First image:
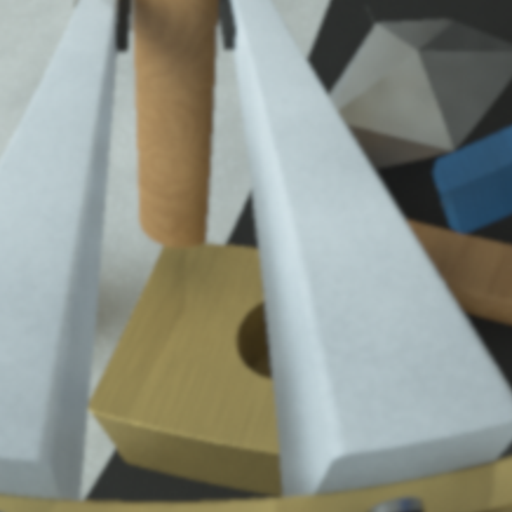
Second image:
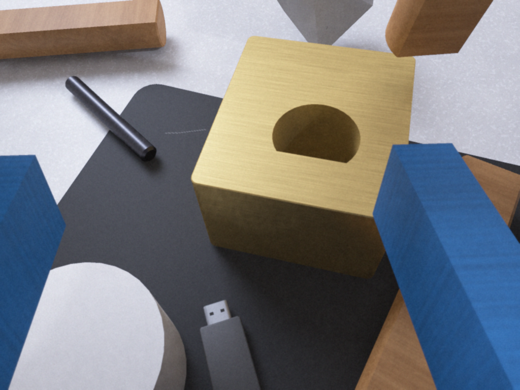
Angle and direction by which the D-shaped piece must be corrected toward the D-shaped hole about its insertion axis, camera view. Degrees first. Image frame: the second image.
20° clockwise

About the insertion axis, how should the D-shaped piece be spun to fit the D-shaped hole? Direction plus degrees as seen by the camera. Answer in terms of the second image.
CW 20°

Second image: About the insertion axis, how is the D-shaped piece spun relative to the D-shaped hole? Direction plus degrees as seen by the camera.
CCW 20°

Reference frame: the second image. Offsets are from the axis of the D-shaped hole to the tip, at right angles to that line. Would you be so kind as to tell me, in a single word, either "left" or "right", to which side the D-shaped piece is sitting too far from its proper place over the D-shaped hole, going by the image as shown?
right

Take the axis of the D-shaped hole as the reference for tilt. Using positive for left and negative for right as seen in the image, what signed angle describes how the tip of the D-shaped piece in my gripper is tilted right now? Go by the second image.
7°

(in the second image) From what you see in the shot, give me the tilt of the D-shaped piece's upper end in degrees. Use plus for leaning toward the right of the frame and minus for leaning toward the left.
7°

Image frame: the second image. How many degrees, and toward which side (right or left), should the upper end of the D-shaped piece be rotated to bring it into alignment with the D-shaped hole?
7° to the left

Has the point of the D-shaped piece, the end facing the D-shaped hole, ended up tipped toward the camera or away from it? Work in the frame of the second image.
Away from it

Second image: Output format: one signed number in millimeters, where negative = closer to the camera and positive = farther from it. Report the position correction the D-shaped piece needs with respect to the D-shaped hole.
-37.2

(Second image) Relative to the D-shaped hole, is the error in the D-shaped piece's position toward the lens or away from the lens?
Away from the lens

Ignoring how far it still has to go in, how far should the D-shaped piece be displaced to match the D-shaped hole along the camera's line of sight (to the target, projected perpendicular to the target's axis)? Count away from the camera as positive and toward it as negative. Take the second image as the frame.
-37.2 mm
